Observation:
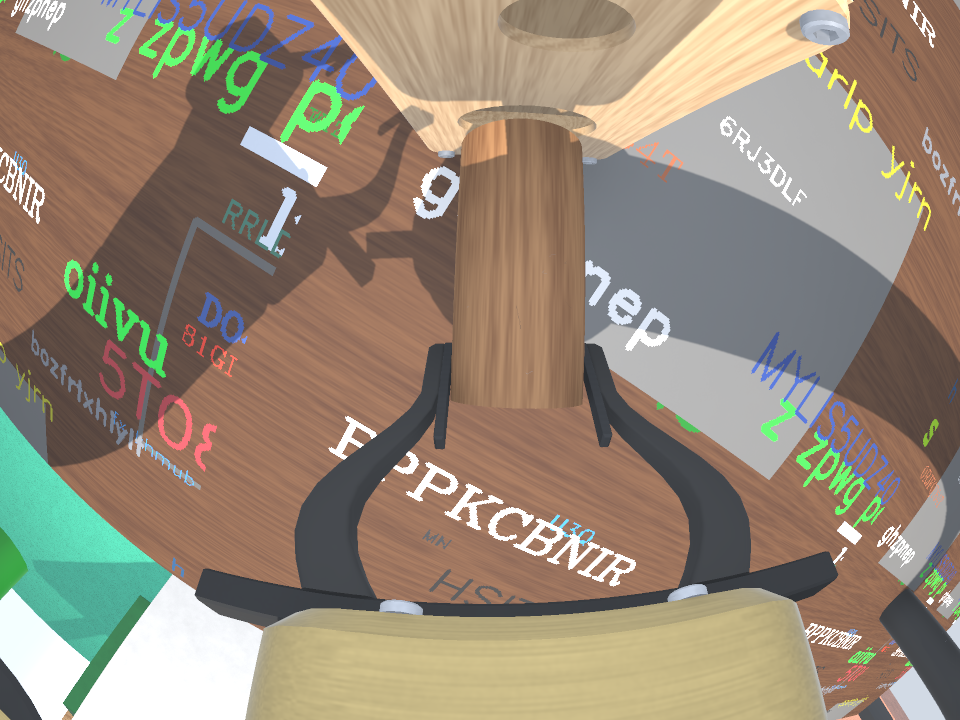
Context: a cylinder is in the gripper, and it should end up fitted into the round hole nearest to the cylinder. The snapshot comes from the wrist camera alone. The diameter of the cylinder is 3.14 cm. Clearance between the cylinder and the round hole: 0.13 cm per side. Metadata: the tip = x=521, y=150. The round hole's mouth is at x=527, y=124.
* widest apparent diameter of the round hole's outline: 139 px
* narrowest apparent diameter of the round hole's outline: 33 px
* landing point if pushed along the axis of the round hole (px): x=522, y=130
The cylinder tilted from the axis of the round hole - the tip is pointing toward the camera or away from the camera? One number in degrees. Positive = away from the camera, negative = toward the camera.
18
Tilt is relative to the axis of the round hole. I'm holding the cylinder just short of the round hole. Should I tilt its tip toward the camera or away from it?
Toward the camera.
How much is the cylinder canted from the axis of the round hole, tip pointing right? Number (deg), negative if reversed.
-1
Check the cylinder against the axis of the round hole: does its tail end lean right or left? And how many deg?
right, 1°
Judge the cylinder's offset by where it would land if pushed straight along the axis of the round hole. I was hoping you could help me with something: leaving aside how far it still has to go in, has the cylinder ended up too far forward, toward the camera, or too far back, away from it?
back
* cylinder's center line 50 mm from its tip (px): x=518, y=341
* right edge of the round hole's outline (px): x=595, y=129
